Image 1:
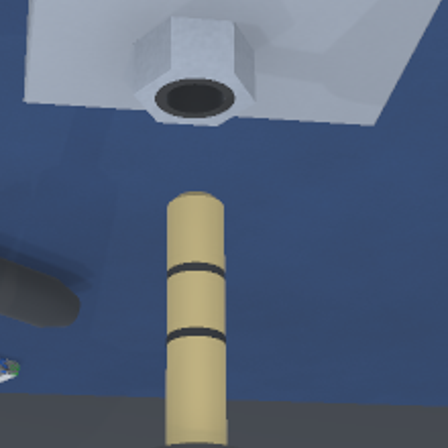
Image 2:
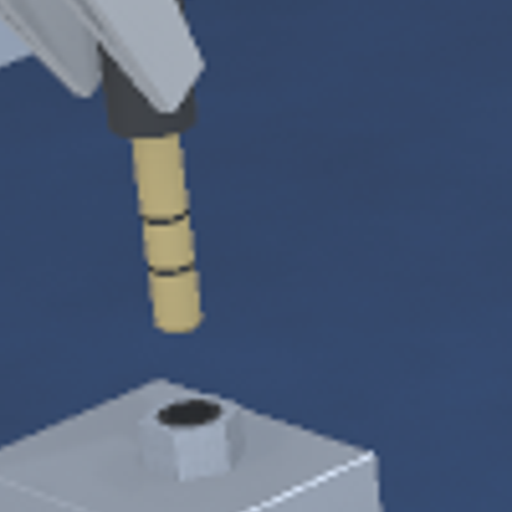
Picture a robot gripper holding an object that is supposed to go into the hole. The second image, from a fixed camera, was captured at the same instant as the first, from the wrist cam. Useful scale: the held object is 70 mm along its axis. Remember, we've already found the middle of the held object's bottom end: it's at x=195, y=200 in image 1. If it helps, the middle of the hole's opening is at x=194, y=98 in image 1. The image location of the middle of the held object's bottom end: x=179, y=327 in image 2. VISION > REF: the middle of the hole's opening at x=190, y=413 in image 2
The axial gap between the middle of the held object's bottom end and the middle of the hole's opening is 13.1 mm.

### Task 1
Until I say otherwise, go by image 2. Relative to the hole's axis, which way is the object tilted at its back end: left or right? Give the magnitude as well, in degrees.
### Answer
0 degrees
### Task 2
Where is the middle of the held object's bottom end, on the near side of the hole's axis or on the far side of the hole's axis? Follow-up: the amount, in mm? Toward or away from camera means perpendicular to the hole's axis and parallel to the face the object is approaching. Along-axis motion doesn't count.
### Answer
0.0 mm
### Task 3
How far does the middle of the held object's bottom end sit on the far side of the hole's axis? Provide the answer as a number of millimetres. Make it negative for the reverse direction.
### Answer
0.0
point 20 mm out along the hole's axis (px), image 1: x=196, y=256
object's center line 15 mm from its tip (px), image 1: x=196, y=324
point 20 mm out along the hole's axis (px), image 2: x=173, y=280
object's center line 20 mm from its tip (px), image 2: x=162, y=192
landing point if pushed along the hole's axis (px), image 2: x=190, y=413
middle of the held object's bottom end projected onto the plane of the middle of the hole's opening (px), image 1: x=194, y=98
